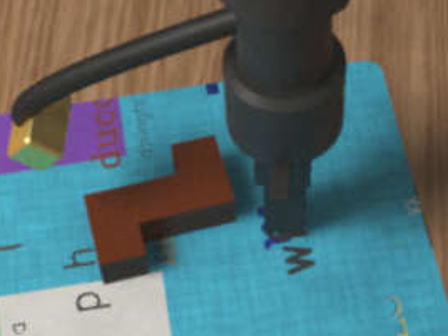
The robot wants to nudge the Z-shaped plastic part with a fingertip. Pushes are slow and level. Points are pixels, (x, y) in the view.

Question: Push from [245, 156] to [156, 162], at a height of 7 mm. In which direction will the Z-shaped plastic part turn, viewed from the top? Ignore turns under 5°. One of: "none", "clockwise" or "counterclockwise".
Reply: counterclockwise
